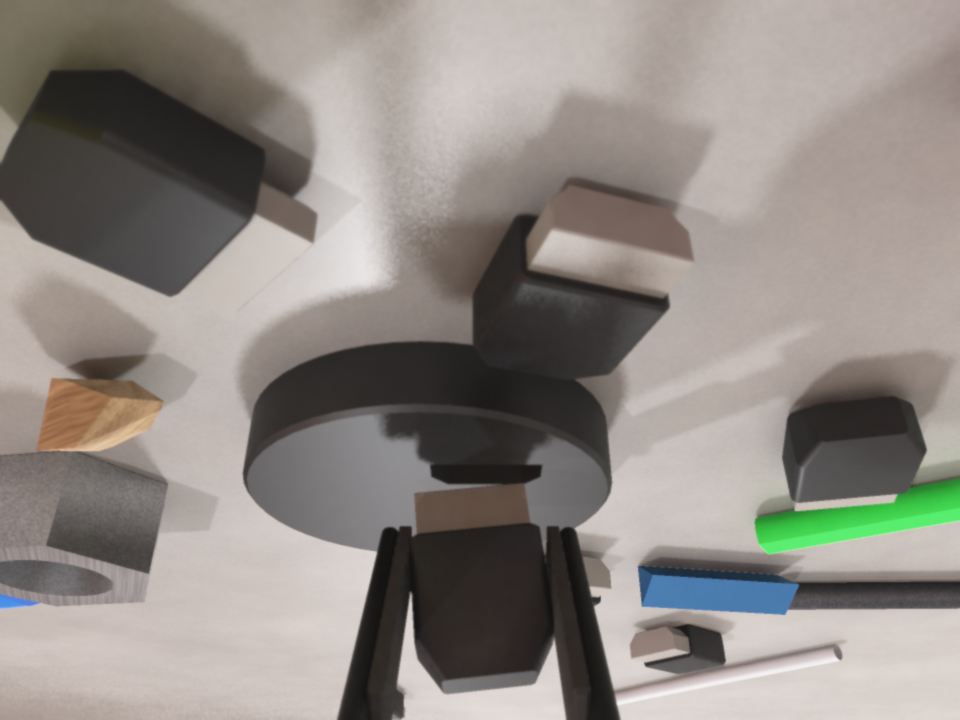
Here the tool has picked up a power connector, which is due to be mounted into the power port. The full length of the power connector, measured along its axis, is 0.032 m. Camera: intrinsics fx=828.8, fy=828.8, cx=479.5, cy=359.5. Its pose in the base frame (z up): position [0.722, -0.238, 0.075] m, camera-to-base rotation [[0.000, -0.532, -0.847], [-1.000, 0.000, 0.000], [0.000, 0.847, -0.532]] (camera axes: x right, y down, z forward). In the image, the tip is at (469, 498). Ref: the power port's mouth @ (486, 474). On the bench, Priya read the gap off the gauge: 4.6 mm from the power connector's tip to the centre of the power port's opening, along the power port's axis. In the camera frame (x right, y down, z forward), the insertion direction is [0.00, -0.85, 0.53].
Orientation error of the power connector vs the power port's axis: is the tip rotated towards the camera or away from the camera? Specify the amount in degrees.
Away, 5°
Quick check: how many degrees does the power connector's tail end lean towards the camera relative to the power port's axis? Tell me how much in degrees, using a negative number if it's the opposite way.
5
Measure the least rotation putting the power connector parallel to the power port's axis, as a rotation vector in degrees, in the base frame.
[-6, -5, 0]
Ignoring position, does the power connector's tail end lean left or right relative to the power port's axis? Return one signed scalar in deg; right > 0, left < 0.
6
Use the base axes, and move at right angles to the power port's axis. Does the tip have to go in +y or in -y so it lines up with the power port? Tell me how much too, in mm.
-y, 3 mm
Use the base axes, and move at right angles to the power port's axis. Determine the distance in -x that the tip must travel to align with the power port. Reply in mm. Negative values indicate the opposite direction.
0
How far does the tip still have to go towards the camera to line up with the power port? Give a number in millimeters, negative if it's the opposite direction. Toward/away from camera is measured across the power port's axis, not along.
0
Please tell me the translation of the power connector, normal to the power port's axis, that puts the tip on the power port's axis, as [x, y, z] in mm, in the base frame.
[-0.3, -2.9, 0.0]
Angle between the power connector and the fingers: 37°
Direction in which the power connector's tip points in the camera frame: [-0.10, -0.79, 0.60]
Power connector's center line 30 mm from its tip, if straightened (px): (468, 675)
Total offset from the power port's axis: 3 mm
